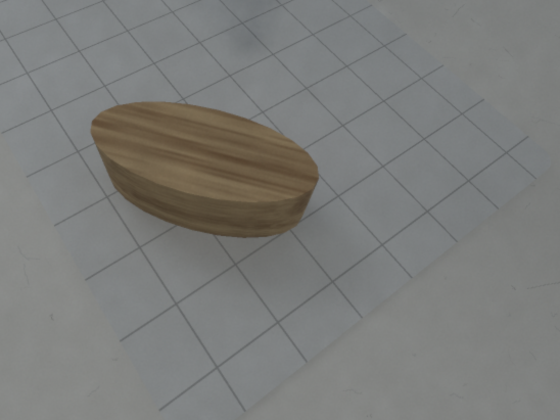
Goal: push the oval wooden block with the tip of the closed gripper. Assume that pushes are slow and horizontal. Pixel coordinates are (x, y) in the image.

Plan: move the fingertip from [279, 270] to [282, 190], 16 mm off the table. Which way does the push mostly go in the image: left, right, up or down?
up

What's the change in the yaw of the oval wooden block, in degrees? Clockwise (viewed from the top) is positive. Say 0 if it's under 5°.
-36
